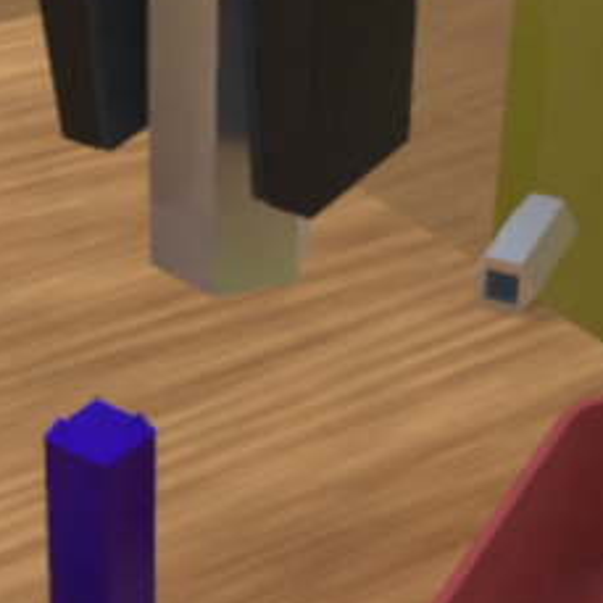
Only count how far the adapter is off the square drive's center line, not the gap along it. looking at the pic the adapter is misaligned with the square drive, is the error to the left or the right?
to the right
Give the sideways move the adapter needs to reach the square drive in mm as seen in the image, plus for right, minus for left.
-15.2 mm
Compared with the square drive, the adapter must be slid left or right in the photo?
Left
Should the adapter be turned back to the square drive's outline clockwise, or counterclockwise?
clockwise
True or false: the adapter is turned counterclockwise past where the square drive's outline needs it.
True
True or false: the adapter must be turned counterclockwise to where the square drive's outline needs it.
False
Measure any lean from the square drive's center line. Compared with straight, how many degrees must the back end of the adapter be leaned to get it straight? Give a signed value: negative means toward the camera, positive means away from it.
+4°
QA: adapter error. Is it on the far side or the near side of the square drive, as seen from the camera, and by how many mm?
Far side, 21.9 mm
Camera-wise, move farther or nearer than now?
Nearer
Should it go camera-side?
Yes.
